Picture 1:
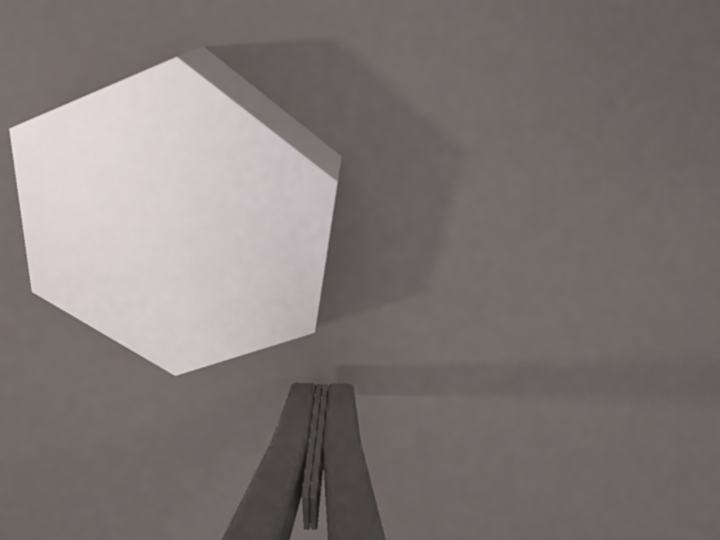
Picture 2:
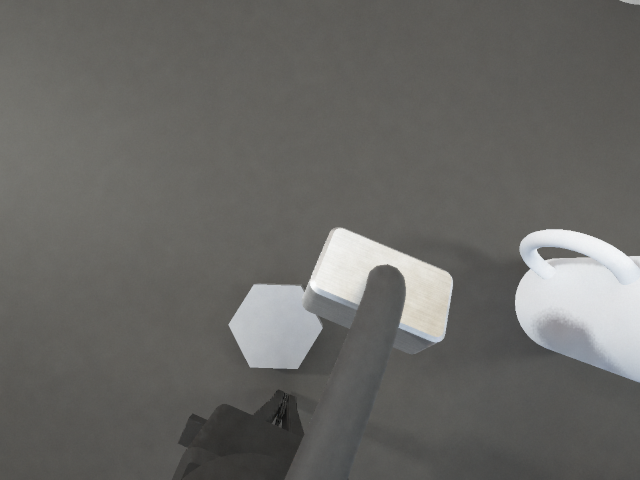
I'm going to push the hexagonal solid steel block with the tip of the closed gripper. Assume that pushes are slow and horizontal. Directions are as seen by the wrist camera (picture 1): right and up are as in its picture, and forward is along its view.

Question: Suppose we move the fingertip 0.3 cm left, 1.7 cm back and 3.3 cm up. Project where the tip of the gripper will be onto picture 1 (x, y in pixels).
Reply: [303, 263]

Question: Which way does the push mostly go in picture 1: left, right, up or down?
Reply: up

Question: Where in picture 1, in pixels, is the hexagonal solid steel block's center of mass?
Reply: [188, 223]

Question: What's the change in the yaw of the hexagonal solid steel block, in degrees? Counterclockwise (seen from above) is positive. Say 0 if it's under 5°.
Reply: 18

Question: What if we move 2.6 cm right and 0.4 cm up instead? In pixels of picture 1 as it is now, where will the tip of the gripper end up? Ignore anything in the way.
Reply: [430, 381]

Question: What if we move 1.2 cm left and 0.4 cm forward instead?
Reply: [277, 393]

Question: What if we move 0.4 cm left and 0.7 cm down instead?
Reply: [308, 427]
